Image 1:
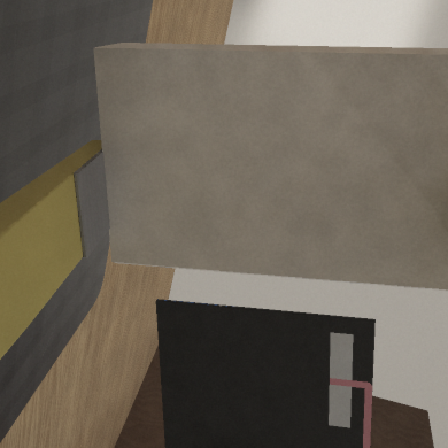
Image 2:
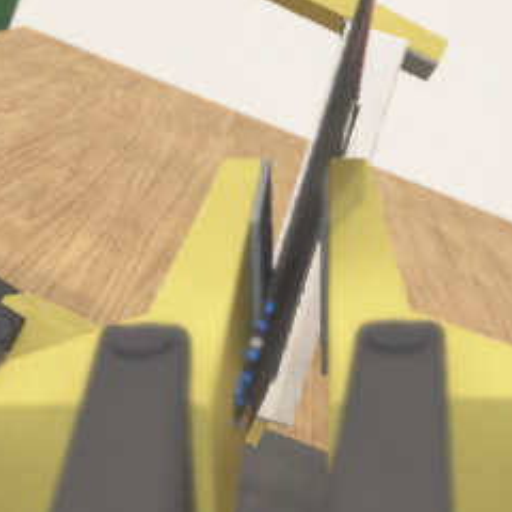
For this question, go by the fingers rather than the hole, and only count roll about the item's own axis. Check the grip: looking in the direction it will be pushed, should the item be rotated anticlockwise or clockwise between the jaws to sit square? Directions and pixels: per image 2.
It should be rotated anticlockwise between the jaws.
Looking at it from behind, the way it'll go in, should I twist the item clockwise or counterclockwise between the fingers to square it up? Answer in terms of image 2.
counterclockwise
